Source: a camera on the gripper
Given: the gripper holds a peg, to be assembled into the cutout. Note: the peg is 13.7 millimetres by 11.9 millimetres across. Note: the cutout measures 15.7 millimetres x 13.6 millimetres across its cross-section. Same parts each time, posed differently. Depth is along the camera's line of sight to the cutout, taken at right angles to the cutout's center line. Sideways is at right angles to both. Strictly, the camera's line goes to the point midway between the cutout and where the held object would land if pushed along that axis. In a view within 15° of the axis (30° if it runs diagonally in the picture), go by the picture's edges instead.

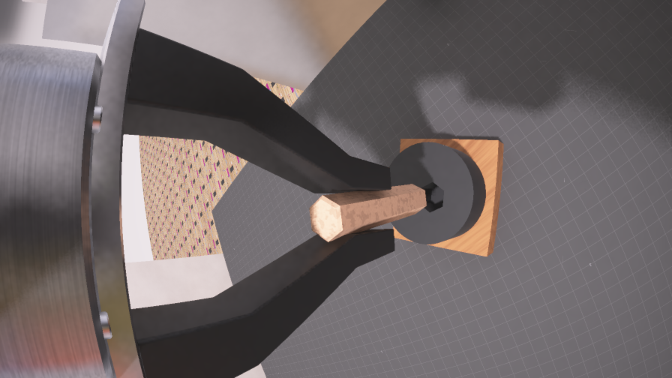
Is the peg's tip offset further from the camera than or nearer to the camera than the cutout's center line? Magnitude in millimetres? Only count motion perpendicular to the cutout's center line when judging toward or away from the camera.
0.0 mm

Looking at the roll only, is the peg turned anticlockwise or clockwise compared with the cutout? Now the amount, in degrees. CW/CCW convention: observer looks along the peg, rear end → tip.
11° anticlockwise

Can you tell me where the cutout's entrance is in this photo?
(431, 197)

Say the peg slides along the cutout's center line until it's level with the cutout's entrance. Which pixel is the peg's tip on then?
(431, 198)

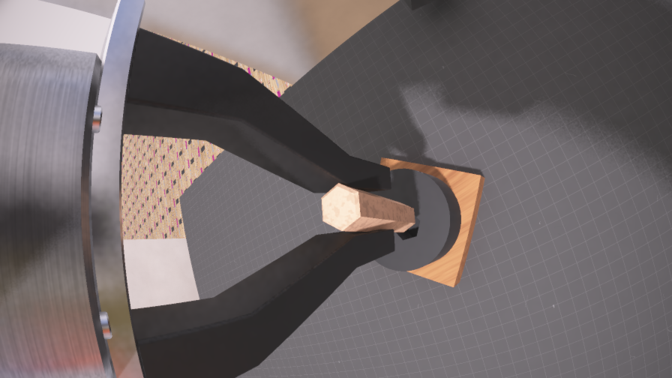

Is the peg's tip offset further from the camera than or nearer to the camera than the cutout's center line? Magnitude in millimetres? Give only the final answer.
3.5 mm nearer

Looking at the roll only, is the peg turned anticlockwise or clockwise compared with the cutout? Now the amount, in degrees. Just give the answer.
21° anticlockwise

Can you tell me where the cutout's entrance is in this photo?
(406, 225)

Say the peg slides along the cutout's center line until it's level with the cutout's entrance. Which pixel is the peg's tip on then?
(412, 217)

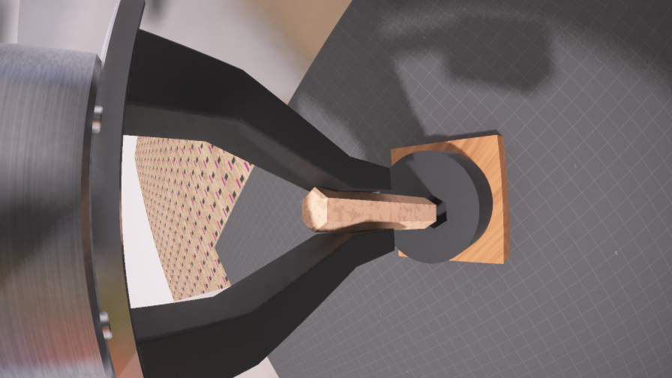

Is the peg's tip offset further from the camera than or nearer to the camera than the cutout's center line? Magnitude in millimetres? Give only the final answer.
1.8 mm further

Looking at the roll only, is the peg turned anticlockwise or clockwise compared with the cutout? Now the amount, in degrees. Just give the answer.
0°

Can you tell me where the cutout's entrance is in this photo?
(432, 211)

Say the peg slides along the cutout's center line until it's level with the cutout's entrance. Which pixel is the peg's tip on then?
(429, 212)

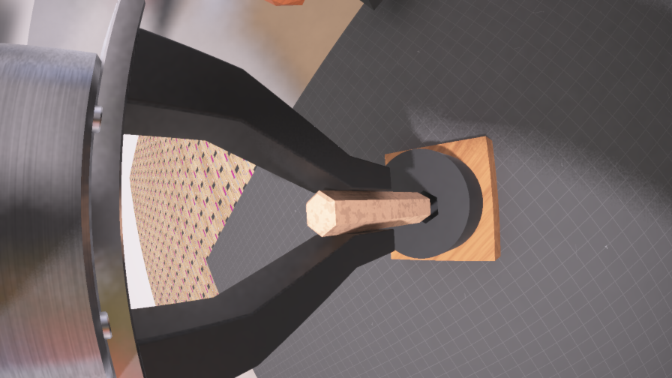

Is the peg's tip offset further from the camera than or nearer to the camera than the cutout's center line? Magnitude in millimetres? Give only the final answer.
0.0 mm

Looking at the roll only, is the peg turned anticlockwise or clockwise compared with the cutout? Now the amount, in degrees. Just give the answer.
0°

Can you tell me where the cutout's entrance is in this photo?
(424, 207)

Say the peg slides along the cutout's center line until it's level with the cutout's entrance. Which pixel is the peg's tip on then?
(424, 207)

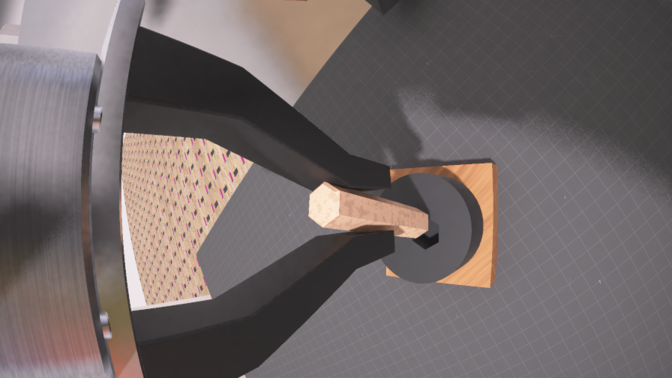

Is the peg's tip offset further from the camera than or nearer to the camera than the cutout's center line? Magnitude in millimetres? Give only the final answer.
1.2 mm further

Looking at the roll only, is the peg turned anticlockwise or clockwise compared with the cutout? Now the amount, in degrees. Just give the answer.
4° anticlockwise

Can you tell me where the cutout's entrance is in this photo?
(425, 233)

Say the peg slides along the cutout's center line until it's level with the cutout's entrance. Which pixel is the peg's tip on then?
(421, 222)

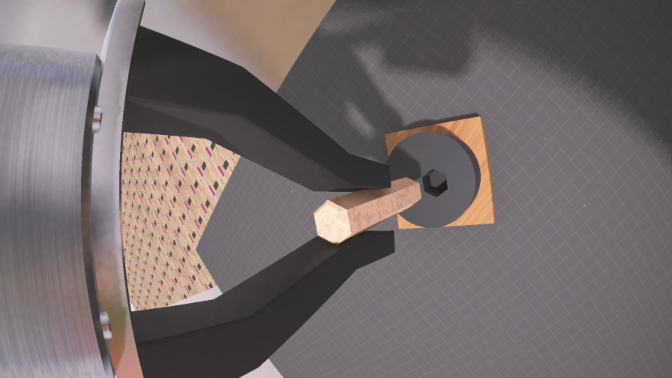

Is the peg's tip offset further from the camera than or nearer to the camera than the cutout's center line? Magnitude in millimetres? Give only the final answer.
4.5 mm further

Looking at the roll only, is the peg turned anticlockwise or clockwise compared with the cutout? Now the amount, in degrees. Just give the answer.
1° anticlockwise

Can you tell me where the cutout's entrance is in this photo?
(434, 183)

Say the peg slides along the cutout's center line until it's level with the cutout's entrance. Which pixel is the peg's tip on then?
(426, 184)

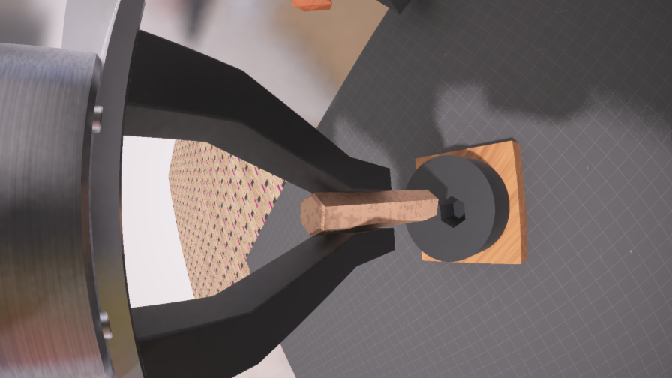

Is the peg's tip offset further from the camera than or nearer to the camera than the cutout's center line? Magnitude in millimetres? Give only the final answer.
3.0 mm further

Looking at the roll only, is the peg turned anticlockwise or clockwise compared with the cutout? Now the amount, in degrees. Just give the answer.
12° clockwise

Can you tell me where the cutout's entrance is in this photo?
(452, 212)

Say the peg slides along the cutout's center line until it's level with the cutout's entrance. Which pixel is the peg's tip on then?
(446, 203)

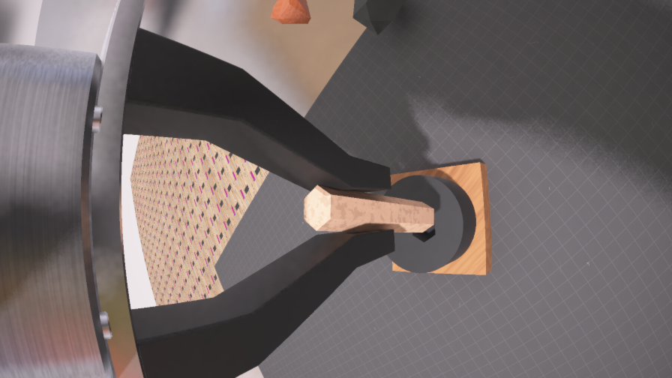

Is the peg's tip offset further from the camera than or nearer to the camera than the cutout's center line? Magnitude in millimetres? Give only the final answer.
11.4 mm nearer

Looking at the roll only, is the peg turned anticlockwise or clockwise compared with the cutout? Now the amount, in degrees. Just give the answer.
0°

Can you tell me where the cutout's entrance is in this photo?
(423, 227)

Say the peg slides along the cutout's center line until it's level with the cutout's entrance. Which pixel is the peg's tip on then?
(441, 214)
